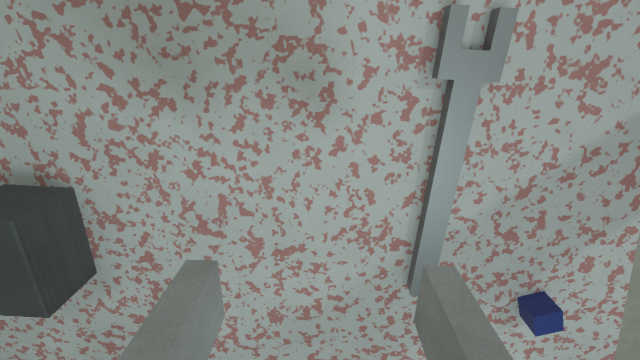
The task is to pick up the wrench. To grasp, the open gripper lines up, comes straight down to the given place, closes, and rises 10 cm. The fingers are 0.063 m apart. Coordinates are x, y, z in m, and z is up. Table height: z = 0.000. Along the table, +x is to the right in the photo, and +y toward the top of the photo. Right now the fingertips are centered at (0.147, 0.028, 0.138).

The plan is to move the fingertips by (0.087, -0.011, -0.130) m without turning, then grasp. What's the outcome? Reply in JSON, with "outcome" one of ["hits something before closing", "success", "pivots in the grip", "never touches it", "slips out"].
{"outcome": "success"}
